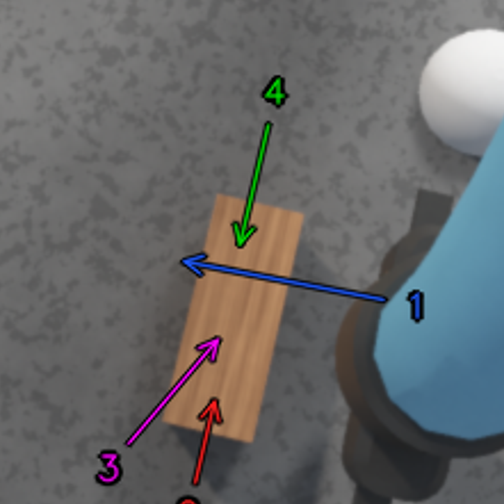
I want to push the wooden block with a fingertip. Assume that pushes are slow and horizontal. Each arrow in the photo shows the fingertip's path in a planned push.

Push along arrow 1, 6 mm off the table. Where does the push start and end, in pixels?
From (384, 299) to (184, 261)

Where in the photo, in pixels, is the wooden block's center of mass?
(232, 320)

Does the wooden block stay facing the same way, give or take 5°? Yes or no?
No
